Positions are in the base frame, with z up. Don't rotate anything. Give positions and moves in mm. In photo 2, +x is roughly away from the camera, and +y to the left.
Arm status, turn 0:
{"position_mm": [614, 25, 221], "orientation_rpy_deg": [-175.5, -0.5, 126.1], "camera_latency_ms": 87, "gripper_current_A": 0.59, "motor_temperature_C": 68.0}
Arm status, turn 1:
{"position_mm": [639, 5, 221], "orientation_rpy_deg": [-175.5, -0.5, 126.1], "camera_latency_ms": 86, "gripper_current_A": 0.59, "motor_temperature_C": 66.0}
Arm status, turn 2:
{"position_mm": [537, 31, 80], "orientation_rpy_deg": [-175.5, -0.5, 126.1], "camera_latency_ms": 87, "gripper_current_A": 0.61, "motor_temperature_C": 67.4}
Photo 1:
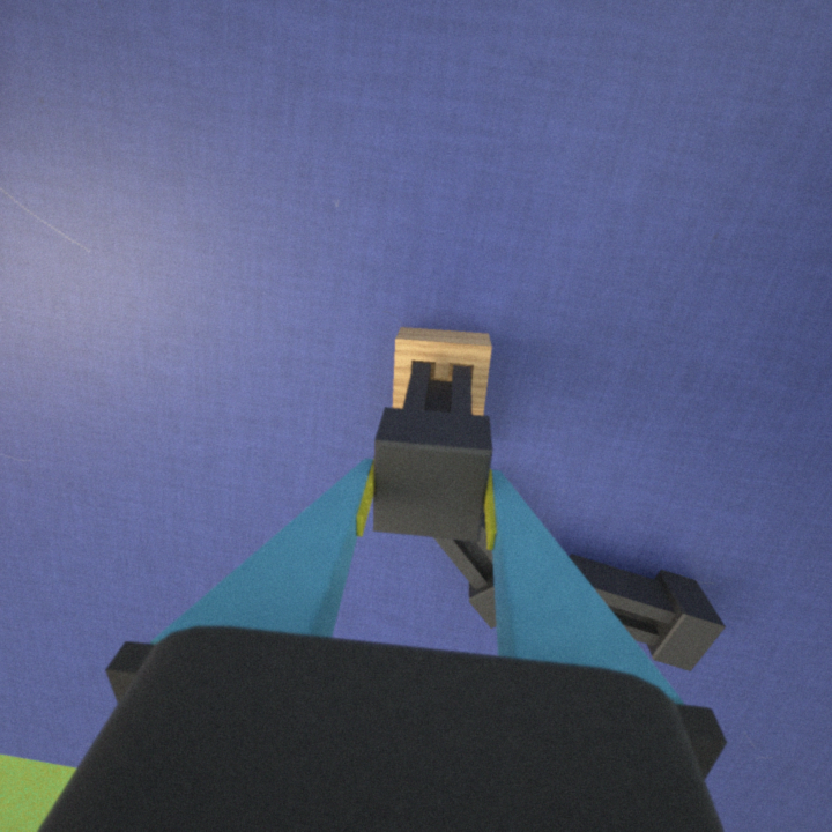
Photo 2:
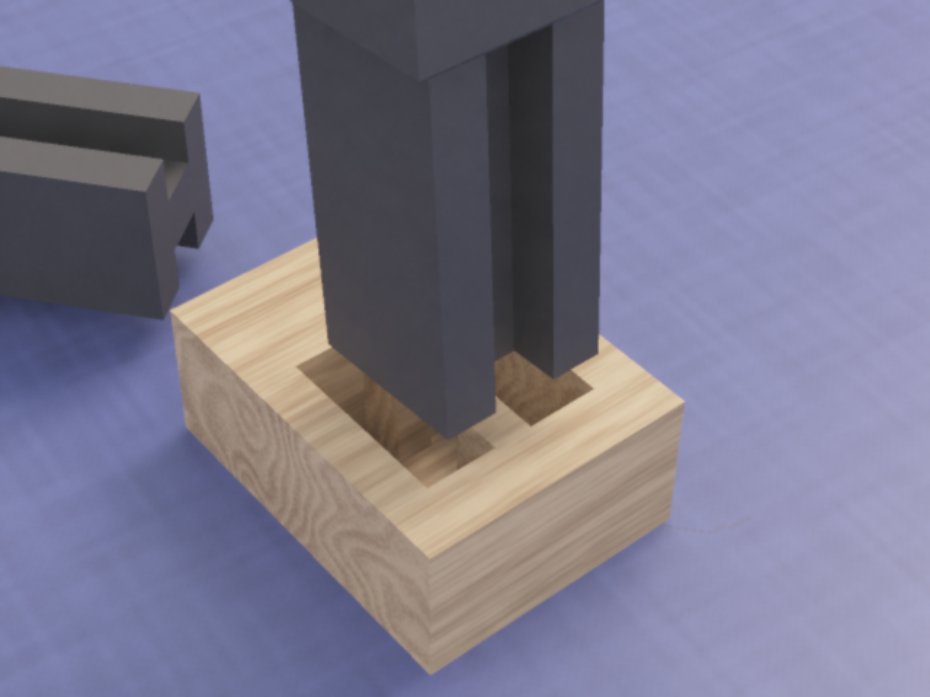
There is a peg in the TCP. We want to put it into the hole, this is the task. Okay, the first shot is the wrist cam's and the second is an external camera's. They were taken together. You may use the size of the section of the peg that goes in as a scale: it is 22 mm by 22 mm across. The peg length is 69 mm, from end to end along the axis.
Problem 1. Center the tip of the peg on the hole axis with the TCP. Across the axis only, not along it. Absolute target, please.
[540, 33, 80]

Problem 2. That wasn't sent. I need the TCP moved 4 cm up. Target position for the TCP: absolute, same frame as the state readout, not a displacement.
[537, 31, 120]

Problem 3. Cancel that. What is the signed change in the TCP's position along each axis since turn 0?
[-77, 6, -141]

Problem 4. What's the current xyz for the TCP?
[537, 31, 80]
